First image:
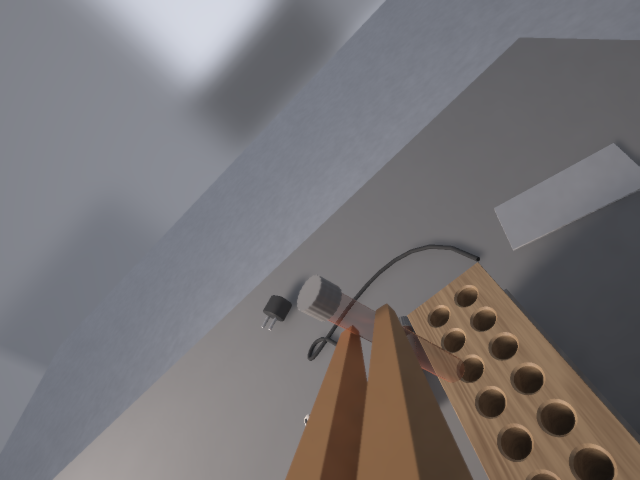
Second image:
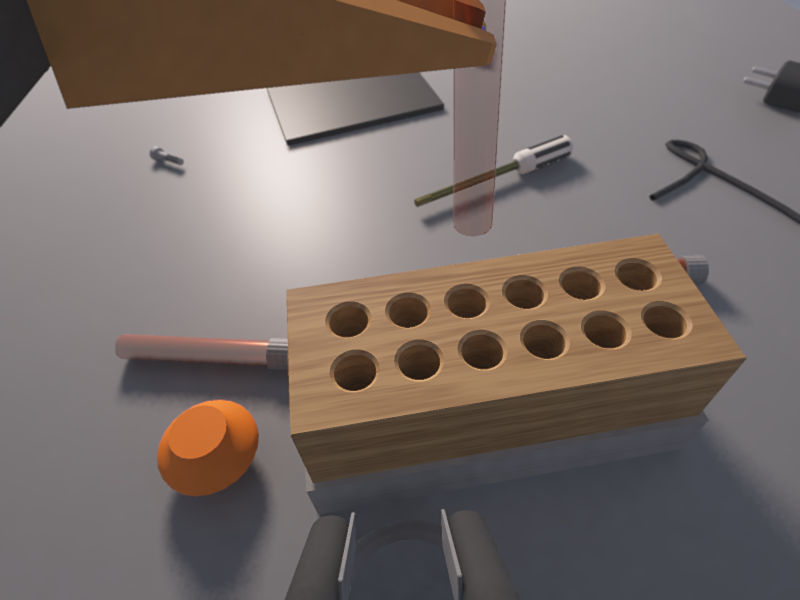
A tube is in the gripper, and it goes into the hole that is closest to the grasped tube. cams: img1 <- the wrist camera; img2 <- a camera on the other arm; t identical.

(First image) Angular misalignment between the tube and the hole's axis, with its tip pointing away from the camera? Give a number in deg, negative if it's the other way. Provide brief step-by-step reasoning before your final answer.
Tip at [454, 370]
50 mm back along its center line: [376, 328]
If it were straight, that would be at [390, 317]
The difference has a component of 4.7 px away from the camera
At about 1.69 px/mm, that's 4.7 / 1.69 = 2.8 mm
Its back end leans asin(2.8 / 50) = 3° that way, so its tip points toward the camera
Final answer: -3
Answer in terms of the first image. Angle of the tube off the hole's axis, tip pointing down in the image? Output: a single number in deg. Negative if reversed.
-8
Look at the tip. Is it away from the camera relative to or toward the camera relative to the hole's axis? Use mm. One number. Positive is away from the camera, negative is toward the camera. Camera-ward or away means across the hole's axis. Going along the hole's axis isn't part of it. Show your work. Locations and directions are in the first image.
The first image: tip at [454, 370], hole at [490, 401]
The second image: tip at [472, 226], hole at [466, 300]
Let g be the gap along the axis, d the offset away from the first image's camera, and s the offset downward in the first image
s ≈ -0.7 mm
In the first image it looks 19.0 mm out along the axis: 0.53 g + 0.85 d = 19.0
In the second image it looks -0.1 mm across the axis (right is positive): 0.8 d - 0.6 s = -0.1
Solving: g = 36.9 mm, d = -0.6 mm
Final answer: -0.6
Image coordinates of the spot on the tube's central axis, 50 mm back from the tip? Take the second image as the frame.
[478, 53]
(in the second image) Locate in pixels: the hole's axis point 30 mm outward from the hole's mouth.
[471, 240]
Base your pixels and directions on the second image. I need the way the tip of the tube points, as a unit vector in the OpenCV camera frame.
[0.07, 0.75, 0.66]
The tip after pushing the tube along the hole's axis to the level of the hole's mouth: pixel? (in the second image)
[466, 302]
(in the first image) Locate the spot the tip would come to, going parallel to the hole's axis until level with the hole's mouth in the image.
[492, 401]
